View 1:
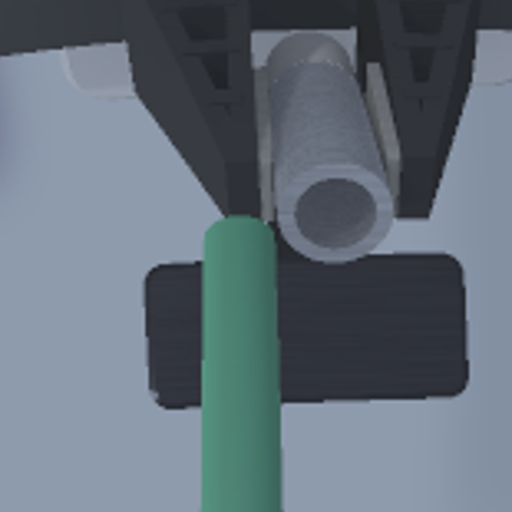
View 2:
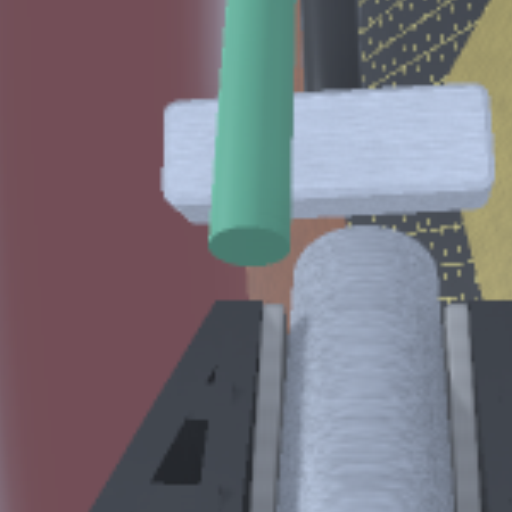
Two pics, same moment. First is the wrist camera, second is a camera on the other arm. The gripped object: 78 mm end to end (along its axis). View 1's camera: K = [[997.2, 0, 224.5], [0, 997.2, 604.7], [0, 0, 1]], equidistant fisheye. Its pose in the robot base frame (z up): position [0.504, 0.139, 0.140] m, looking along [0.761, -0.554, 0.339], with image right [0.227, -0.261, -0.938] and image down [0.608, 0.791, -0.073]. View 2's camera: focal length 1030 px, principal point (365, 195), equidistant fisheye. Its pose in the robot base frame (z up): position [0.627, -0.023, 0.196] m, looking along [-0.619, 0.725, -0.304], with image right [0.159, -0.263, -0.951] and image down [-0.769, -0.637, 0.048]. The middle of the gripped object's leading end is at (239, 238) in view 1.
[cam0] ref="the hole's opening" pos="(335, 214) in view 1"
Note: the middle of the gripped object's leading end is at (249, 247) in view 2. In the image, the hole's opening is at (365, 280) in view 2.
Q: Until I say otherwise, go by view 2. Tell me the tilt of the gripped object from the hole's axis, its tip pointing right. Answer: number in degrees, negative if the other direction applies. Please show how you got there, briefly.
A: Tip at (249, 247)
20 mm back along its center line: (257, 82)
If it were straight, that would be at (265, 127)
The difference has a component of 9.0 px left
At about 9.17 px/mm, that's 9.0 / 9.17 = 1.0 mm
Its back end leans asin(1.0 / 20) = 3° that way, so its tip points right
So: 3
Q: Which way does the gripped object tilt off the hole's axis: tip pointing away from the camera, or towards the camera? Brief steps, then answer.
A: Tip at (249, 247)
20 mm back along its center line: (257, 82)
If it were straight, that would be at (265, 127)
The difference has a component of 50.1 px towards the camera
At about 7.61 px/mm, that's 50.1 / 7.61 = 6.6 mm
Its back end leans asin(6.6 / 20) = 19° that way, so its tip points away from the camera
So: away
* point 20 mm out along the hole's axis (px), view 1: (353, 310)
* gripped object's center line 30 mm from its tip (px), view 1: (241, 476)
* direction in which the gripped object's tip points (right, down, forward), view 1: [0.00, -0.94, 0.33]
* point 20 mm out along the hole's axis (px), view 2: (365, 152)
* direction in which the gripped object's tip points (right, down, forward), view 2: [0.02, 0.85, -0.53]
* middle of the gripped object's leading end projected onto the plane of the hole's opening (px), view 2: (245, 276)
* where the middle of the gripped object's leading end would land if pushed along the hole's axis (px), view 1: (239, 221)
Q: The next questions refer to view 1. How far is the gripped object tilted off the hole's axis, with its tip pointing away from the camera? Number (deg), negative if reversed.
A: -19
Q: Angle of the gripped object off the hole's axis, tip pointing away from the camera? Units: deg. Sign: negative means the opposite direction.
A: -19
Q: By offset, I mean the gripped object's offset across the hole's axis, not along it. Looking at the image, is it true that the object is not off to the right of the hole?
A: Yes
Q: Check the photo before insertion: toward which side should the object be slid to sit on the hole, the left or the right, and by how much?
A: The right, 11.1 mm
